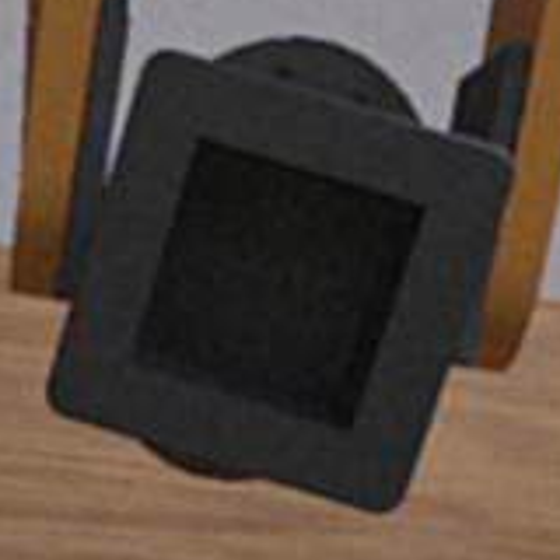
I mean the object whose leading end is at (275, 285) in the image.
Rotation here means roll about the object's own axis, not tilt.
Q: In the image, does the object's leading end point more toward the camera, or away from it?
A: Toward
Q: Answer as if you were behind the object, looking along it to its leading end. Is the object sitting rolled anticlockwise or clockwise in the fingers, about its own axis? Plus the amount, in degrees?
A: Anticlockwise, 7.8°
